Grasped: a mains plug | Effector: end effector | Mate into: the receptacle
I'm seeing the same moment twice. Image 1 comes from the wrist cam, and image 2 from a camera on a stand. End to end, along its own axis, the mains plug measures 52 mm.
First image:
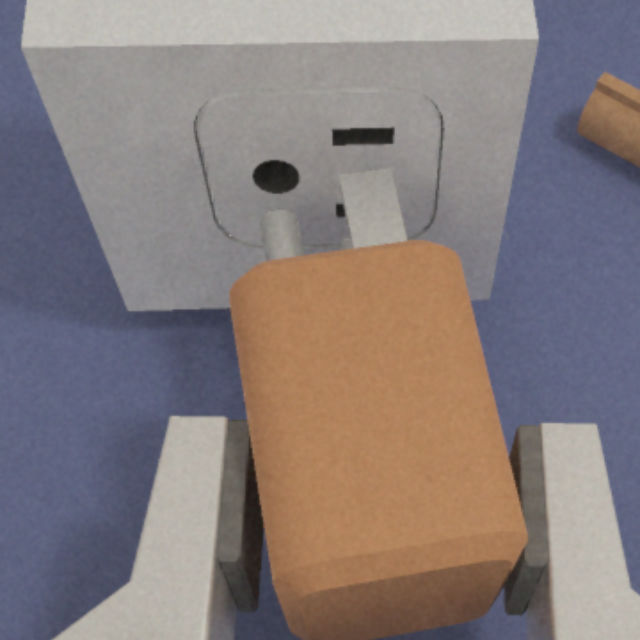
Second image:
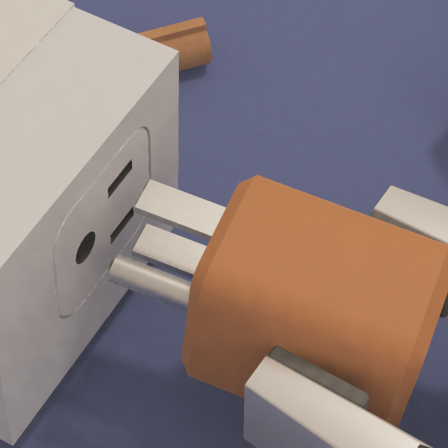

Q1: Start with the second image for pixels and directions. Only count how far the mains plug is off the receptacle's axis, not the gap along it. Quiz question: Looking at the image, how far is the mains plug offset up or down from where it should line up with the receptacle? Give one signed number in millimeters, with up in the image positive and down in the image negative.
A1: -1 mm
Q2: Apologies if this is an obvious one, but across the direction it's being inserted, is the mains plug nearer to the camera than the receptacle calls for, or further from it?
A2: further
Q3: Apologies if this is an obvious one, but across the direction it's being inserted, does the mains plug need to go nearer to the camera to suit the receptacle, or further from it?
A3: nearer
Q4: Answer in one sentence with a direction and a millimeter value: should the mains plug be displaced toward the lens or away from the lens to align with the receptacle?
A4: It should be displaced 2 mm toward the lens.
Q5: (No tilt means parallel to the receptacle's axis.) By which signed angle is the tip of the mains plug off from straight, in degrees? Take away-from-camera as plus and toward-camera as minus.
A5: -7°
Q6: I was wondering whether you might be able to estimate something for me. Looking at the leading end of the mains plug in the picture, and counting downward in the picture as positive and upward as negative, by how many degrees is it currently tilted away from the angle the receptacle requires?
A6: +4°
